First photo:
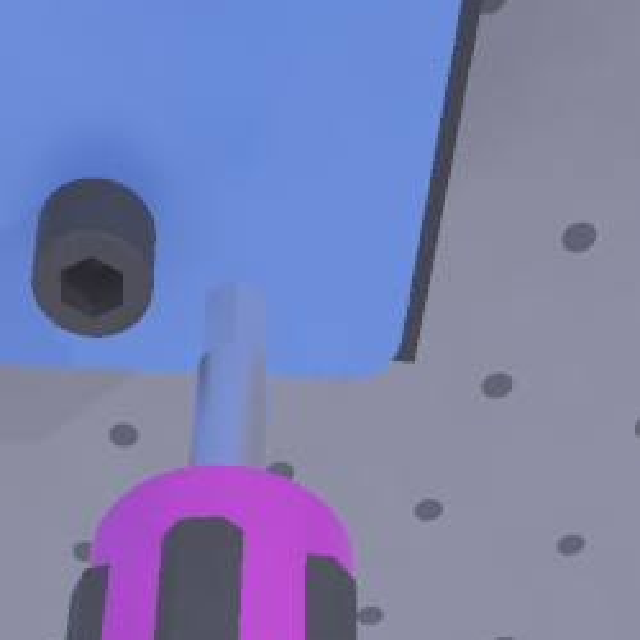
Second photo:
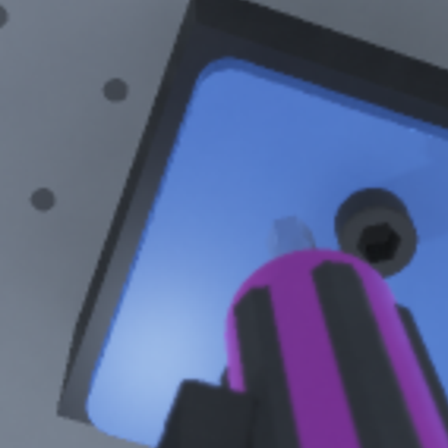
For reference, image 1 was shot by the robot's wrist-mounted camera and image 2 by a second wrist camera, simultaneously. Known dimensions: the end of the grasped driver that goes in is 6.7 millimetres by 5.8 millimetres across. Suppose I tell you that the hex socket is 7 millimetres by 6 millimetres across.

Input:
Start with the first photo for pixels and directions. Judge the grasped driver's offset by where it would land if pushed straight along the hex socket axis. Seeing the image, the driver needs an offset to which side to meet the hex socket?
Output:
The left

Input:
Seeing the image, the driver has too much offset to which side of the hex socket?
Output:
The right

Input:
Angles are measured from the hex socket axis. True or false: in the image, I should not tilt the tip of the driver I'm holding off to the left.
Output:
False

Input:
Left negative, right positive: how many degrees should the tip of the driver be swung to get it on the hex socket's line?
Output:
-2°

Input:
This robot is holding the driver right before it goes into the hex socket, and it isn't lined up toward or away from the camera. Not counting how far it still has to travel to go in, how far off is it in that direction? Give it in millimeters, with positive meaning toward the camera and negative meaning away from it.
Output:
+2 mm
